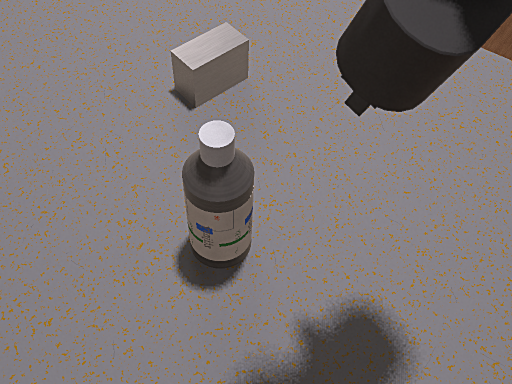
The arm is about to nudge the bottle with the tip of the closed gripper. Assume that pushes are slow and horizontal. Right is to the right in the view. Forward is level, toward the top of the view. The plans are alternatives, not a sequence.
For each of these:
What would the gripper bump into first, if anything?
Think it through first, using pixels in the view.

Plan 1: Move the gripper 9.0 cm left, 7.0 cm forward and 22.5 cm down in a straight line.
Path of the gripper's tip: (356, 104) to (225, 209)
Height above the table: 23.3 cm to 0.8 cm
After 15.4 cm, a finger hits the bottle at (253, 178).
Answer: The bottle

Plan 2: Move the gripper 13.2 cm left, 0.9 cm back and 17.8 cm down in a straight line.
Path of the gripper's tip: (356, 104) to (173, 252)
Height above the table: 23.3 cm to 5.5 cm
After 19.5 cm, the body of the gripper hits the bottle at (228, 147).
Answer: The bottle
